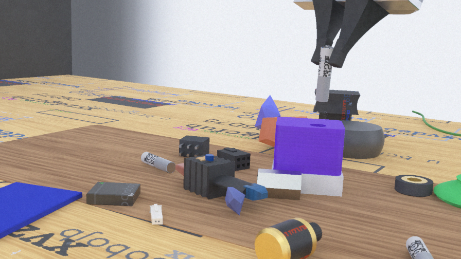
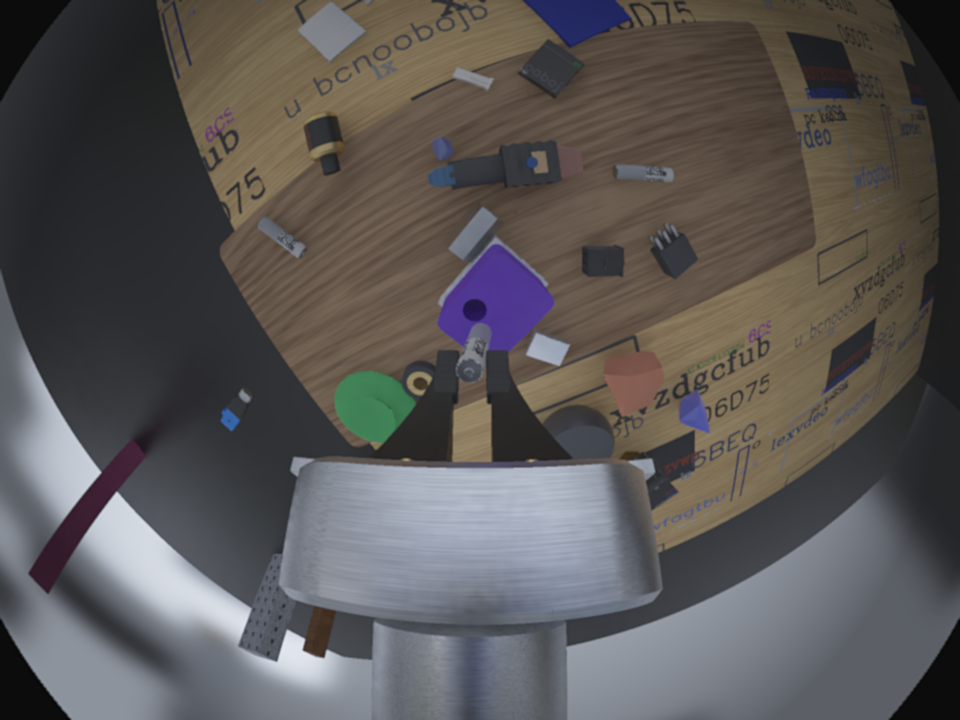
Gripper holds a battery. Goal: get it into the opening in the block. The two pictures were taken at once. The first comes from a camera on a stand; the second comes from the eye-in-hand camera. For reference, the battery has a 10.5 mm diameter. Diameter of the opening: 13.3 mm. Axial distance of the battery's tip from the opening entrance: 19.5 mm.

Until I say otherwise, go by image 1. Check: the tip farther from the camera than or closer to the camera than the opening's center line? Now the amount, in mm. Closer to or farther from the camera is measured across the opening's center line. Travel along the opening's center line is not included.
farther, 6 mm
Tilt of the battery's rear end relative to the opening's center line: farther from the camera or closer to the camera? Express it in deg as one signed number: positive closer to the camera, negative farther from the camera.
6
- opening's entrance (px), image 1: [318, 125]
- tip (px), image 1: [321, 100]
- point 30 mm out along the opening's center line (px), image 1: [320, 88]
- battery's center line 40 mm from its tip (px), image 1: [327, 52]
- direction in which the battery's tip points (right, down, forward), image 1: [-0.06, 0.95, 0.31]
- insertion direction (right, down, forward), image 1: [-0.04, 0.98, 0.19]
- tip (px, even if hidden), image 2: [481, 332]
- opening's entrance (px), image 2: [474, 310]
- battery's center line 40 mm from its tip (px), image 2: [470, 367]
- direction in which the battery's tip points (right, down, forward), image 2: [0.11, -0.41, 0.91]
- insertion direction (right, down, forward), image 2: [0.00, -0.46, 0.89]
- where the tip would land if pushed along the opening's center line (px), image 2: [481, 319]
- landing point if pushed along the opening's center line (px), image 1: [319, 124]
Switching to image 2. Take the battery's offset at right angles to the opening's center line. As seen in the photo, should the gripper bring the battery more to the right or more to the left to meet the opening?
It should bring it more to the left.
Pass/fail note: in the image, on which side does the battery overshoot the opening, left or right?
Right
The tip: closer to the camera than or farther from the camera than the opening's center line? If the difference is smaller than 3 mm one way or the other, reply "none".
farther
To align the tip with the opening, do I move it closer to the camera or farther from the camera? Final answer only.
closer
